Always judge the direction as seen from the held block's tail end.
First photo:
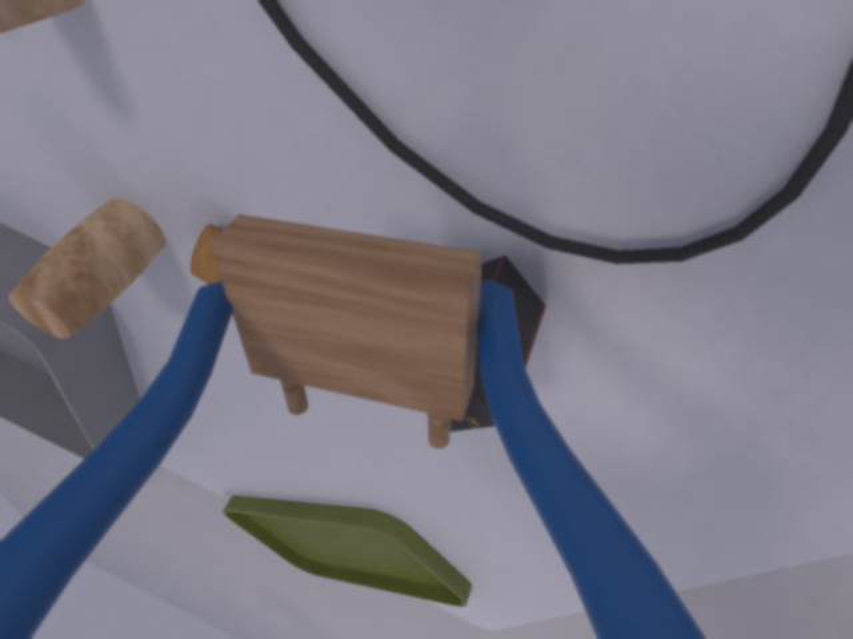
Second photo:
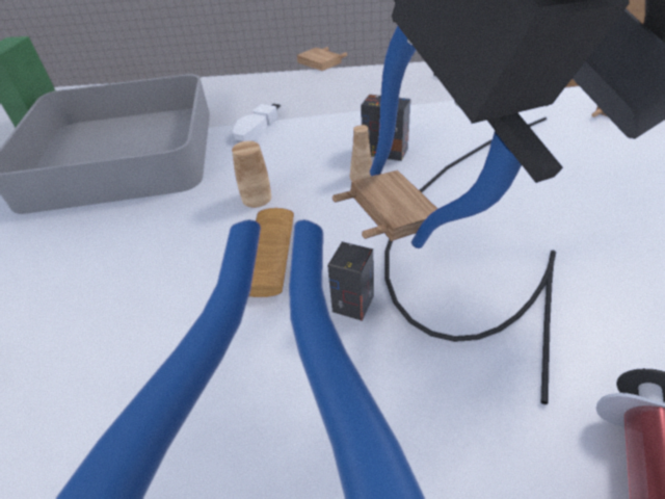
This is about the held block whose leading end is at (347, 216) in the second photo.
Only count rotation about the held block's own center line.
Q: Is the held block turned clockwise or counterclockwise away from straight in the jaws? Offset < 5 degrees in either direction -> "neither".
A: clockwise
